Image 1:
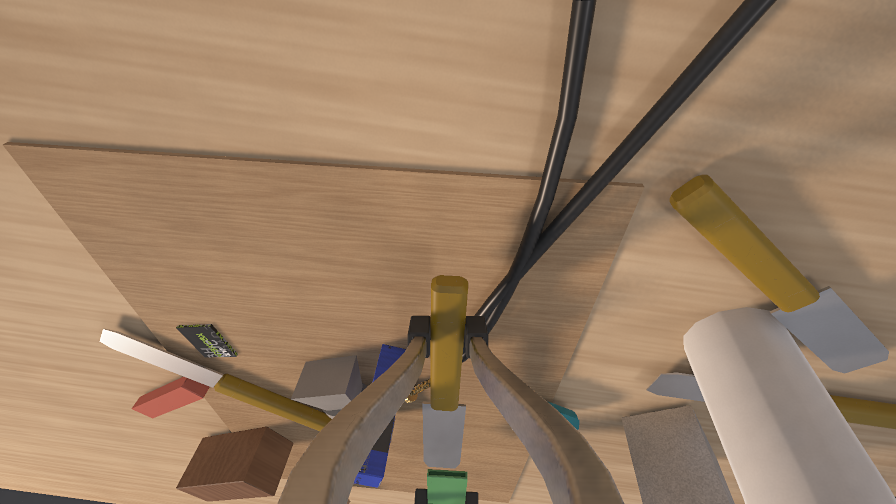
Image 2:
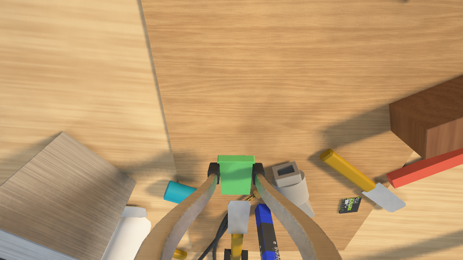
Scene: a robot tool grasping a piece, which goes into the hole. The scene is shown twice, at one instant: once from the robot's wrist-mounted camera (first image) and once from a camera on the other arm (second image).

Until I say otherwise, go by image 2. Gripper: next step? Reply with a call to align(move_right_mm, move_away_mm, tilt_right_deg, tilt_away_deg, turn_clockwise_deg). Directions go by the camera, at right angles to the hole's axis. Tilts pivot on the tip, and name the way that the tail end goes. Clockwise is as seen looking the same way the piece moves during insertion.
align(-4.0, 0.9, 1, 0, 0)
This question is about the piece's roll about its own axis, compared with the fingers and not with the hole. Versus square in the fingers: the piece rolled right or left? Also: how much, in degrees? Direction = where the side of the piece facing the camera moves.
right, 3.2 degrees
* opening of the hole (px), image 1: [447, 473]
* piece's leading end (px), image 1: [441, 467]
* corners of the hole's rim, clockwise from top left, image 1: [429, 470], [465, 473], [465, 477], [429, 474]
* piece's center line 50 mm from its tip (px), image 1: [443, 427]
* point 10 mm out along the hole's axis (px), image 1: [447, 467]
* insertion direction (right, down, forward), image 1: [-0.01, 0.78, 0.63]
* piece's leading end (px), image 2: [239, 200]
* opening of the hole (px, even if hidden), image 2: [235, 192]
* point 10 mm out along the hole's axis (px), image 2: [235, 198]
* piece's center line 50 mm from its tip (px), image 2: [237, 224]
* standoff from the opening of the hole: 12.1 mm
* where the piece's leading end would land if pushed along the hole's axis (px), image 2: [239, 193]
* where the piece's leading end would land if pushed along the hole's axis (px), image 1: [441, 475]
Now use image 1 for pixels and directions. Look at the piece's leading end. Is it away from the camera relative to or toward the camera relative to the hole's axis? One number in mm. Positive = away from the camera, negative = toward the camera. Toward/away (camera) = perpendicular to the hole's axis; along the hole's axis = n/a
-1.0
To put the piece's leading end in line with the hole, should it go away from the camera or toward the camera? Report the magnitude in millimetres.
away, 1.0 mm
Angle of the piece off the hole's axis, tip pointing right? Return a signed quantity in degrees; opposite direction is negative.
-0.8
